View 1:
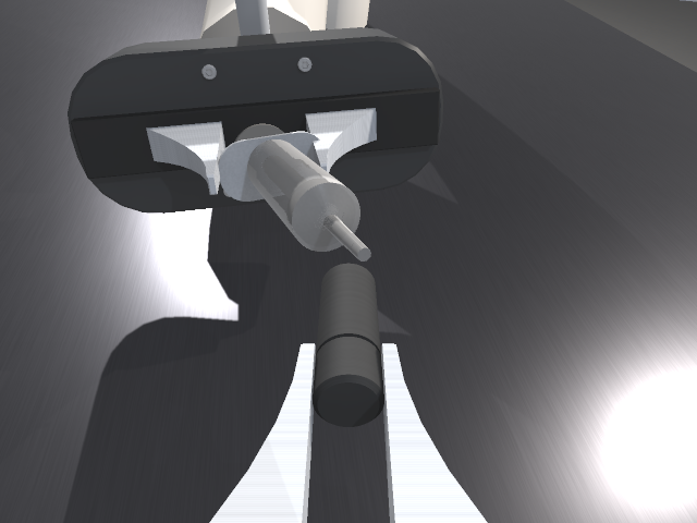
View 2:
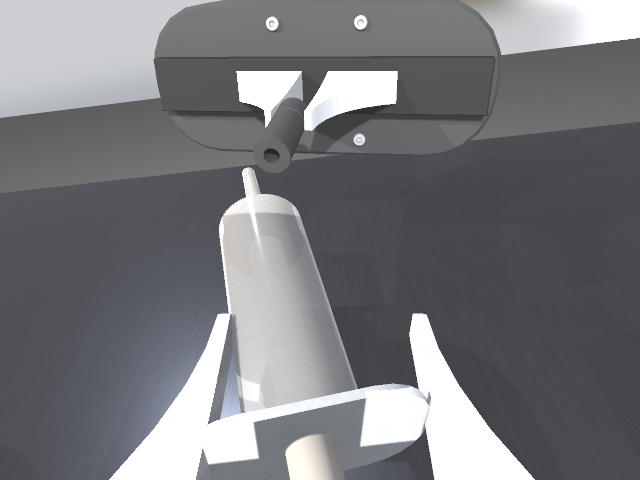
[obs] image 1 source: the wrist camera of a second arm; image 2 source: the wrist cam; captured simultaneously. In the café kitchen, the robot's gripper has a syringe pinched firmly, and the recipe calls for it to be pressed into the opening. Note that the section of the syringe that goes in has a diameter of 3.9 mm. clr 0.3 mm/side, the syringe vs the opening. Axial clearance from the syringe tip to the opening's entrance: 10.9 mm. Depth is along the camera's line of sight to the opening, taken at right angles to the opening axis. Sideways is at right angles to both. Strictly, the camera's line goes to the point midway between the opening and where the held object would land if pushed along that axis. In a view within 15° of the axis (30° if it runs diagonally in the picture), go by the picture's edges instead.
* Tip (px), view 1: (364, 254)
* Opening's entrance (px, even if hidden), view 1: (348, 286)
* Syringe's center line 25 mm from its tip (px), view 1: (324, 215)
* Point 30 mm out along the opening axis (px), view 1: (348, 217)
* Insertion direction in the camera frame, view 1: [0.00, 0.51, -0.86]
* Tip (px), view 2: (248, 172)
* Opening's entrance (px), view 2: (271, 156)
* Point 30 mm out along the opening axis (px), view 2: (239, 217)
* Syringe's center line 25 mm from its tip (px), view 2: (262, 234)
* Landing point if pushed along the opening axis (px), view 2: (259, 153)
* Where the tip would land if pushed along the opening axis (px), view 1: (365, 283)
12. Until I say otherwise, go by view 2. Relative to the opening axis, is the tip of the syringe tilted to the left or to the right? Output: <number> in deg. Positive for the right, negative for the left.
-21
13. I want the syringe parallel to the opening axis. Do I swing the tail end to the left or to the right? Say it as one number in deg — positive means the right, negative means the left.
-21
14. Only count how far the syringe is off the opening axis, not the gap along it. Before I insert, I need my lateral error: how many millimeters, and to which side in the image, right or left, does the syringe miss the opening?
3.2 mm, left
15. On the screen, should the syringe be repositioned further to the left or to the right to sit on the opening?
It should be repositioned further to the right.
